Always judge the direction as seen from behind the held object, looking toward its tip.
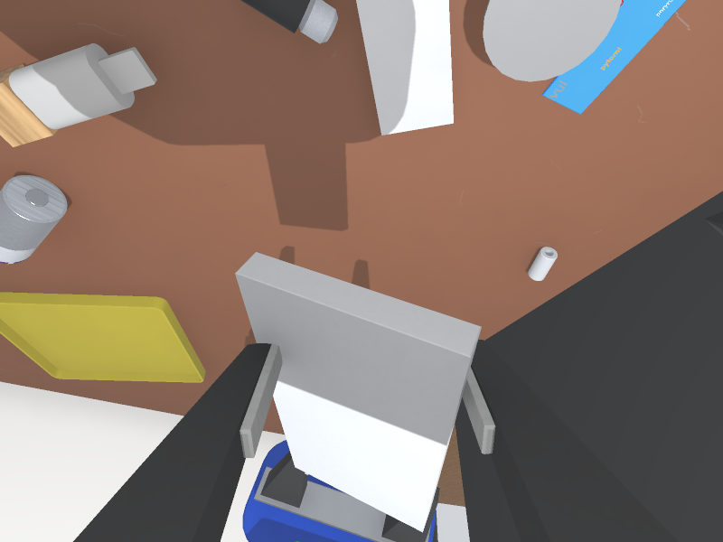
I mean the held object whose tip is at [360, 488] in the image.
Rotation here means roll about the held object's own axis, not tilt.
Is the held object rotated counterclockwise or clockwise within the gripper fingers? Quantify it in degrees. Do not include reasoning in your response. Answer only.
26.1 deg clockwise

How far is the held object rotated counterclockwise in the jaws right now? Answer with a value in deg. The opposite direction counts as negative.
-26.1
